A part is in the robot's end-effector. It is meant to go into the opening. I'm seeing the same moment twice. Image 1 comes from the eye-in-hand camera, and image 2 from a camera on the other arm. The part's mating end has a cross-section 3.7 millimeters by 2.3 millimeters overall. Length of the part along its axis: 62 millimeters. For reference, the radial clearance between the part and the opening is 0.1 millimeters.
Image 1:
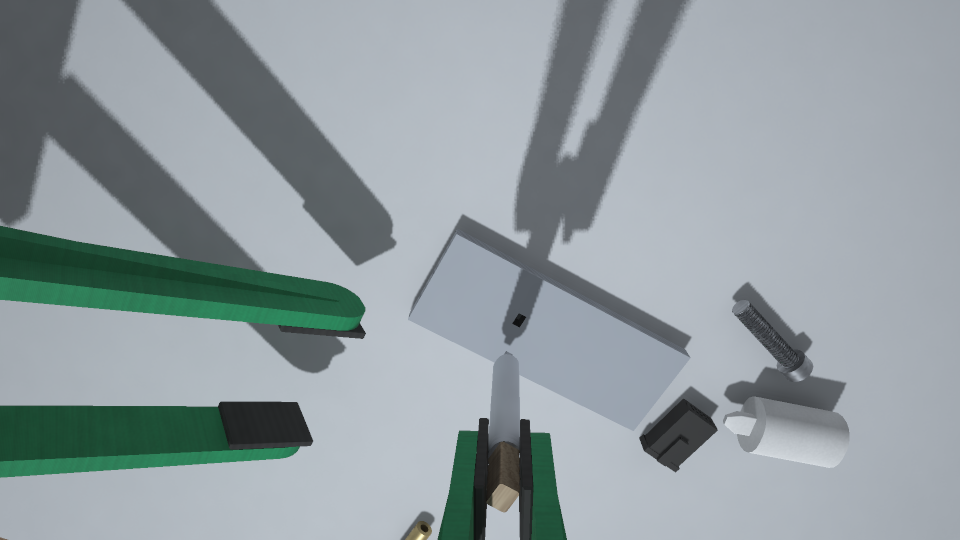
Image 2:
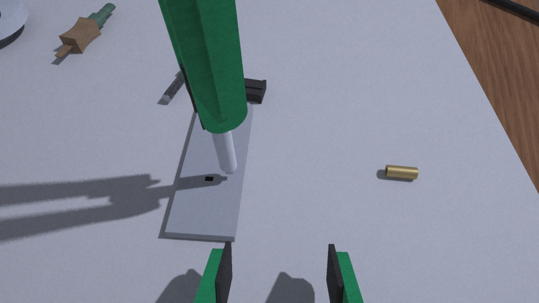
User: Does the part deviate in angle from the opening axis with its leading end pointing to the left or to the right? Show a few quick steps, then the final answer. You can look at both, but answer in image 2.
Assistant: Leading end at [229, 172]
30 mm back along its center line: [221, 135]
If it were straight, that would be at [223, 132]
The difference has a component of 1.9 px to the left
At about 2.36 px/mm, that's 1.9 / 2.36 = 0.8 mm
Its rear end leans asin(0.8 / 30) = 2° that way, so its leading end points to the right
Answer: Right
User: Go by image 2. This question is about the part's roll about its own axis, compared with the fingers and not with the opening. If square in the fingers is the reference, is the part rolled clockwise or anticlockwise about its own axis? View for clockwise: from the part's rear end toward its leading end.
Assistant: Clockwise
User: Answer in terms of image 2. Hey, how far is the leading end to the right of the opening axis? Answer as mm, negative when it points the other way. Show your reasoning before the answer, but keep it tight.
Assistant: Leading end at [229, 172], opening at [209, 178]
Gap along the axis ≈ 4.7 mm
Pushed straight in, it lands at [230, 177]
Its miss has a component of 21.4 px to the right
Scale that way ≈ 2.01 px/mm
Offset = 21.4 / 2.01 = 10.6 mm
Answer: 10.6
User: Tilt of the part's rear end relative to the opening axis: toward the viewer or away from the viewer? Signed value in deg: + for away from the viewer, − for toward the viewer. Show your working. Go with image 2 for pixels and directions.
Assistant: Leading end at [229, 172]
30 mm back along its center line: [221, 135]
If it were straight, that would be at [223, 132]
The difference has a component of 2.2 px toward the viewer
At about 1.78 px/mm, that's 2.2 / 1.78 = 1.2 mm
Its rear end leans asin(1.2 / 30) = 2° that way, so its leading end points away from the viewer
Answer: -2
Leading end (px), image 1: [506, 357]
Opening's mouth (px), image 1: [519, 320]
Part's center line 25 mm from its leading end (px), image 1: [505, 401]
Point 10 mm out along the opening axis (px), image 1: [520, 335]
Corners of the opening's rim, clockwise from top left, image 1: [518, 313], [526, 317], [519, 327], [512, 323]
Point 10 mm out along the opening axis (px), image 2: [206, 167]
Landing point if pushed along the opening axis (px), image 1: [505, 349]
